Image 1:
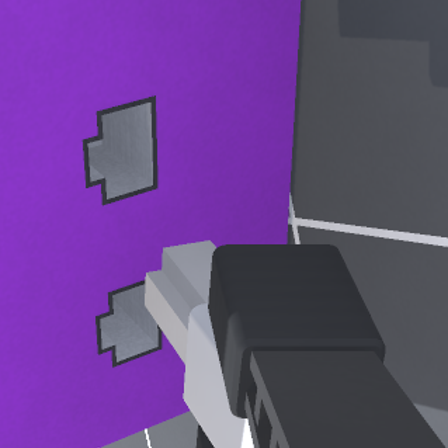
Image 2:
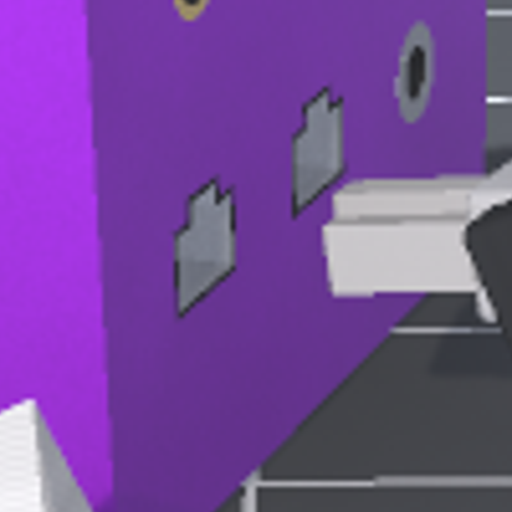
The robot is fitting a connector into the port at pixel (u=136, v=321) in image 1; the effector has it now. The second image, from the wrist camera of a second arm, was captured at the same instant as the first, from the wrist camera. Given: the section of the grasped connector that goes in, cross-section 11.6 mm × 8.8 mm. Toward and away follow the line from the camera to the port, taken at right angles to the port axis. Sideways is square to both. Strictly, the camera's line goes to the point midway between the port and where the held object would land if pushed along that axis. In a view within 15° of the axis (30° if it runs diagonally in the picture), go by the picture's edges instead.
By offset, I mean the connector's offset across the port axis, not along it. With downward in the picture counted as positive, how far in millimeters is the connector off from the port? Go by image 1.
-8.6 mm
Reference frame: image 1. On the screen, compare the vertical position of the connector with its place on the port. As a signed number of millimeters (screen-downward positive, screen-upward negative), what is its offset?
-8.6 mm
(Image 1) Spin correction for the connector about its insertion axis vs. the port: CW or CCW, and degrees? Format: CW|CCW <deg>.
CCW 4
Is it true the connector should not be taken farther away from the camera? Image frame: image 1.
No
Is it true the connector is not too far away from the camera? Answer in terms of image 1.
Yes
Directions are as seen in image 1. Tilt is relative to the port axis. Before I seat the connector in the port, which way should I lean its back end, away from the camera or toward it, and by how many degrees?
Away from the camera, by 6 degrees.
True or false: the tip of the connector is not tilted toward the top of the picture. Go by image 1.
False
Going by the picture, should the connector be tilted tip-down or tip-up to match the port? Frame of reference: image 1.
tip-down
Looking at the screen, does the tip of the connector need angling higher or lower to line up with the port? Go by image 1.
Lower
